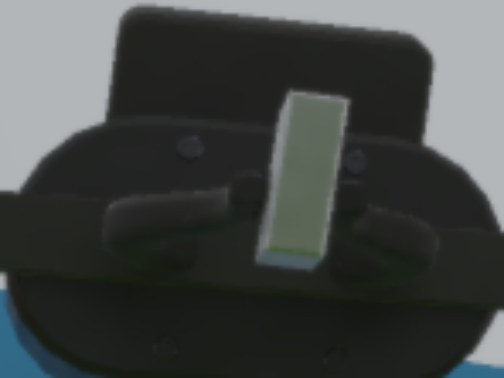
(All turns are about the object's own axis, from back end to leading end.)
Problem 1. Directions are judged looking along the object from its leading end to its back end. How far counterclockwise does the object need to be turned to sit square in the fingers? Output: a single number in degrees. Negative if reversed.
3
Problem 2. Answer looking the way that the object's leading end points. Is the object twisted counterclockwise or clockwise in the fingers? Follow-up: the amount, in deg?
Counterclockwise, 3°
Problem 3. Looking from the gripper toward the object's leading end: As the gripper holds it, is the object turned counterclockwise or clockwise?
Counterclockwise
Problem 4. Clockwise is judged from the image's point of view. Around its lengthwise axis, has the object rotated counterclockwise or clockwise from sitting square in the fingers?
Clockwise
